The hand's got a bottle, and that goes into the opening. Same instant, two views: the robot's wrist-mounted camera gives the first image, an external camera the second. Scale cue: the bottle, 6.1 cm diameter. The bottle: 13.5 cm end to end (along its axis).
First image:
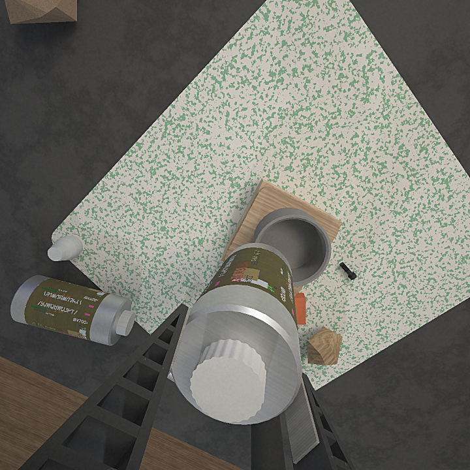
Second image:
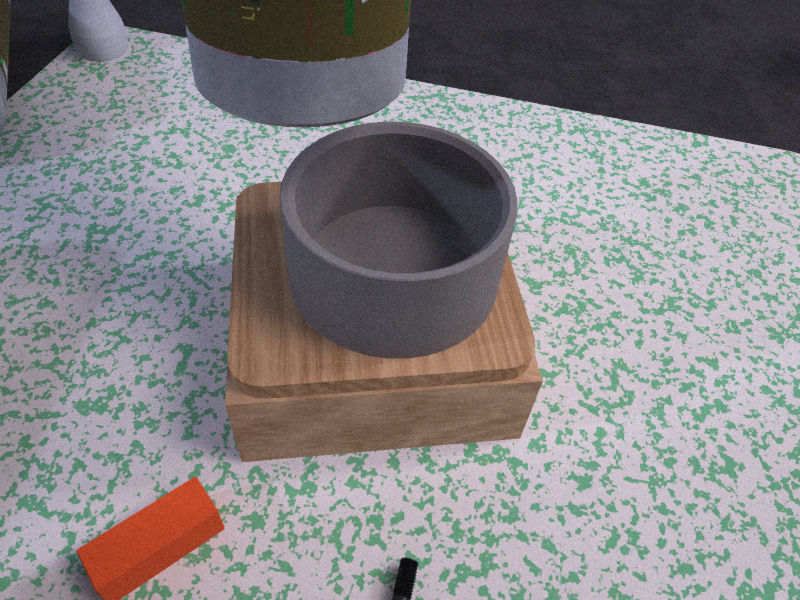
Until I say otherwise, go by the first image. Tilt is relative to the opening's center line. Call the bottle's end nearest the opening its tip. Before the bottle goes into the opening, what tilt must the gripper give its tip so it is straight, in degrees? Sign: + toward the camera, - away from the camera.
+6°

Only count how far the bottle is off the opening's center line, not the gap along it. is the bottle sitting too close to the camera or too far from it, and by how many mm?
too far from the camera, 5.4 mm

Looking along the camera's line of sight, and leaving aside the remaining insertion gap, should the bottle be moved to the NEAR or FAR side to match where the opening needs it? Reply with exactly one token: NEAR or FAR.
NEAR

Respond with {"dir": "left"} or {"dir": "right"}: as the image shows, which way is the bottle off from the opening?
{"dir": "left"}

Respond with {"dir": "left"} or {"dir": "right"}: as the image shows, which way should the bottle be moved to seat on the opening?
{"dir": "right"}

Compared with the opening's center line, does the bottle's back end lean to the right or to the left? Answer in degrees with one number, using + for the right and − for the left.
-5

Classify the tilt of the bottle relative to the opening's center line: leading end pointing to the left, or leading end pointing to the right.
right
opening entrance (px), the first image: (292, 252)
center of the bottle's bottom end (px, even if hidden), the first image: (256, 275)
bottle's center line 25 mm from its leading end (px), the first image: (253, 286)
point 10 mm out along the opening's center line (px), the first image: (293, 256)
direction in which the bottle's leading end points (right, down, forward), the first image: [0.18, -0.21, 0.96]
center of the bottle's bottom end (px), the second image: (302, 81)
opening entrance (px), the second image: (399, 191)
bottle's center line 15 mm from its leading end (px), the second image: (299, 29)
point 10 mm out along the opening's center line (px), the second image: (401, 165)
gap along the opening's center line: 23.7 mm
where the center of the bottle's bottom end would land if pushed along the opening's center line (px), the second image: (306, 146)
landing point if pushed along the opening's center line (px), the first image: (256, 265)

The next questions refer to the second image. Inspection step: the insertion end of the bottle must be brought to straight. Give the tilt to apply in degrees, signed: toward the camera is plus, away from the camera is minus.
-8°

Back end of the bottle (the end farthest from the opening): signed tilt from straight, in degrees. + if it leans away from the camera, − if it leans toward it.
8°
